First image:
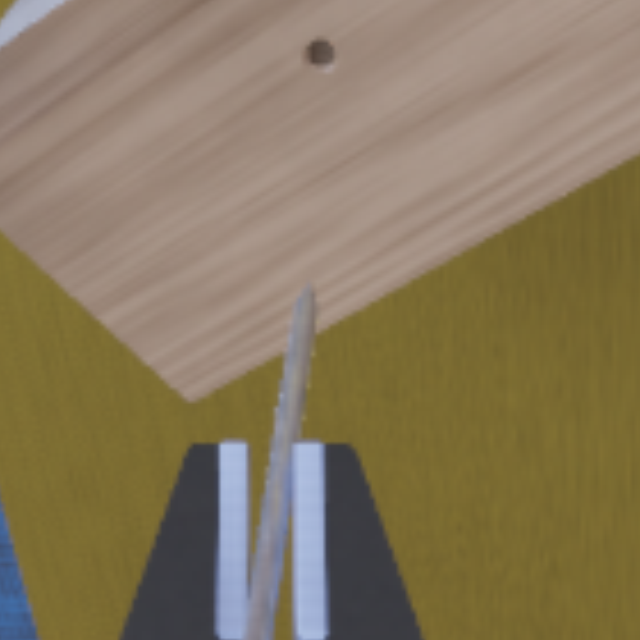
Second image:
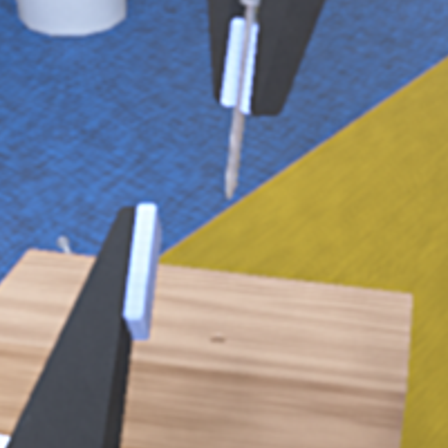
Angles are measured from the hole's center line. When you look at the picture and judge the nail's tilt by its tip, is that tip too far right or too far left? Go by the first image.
The tip is too far right.
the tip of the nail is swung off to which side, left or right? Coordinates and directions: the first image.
right
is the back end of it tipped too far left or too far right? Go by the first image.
left
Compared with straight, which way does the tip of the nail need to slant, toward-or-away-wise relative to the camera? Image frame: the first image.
Away from the camera
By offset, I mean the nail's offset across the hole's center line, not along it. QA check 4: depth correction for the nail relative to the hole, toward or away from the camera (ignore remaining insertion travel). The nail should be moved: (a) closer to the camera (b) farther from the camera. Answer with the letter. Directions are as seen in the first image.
a
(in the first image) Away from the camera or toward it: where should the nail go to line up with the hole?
Toward it
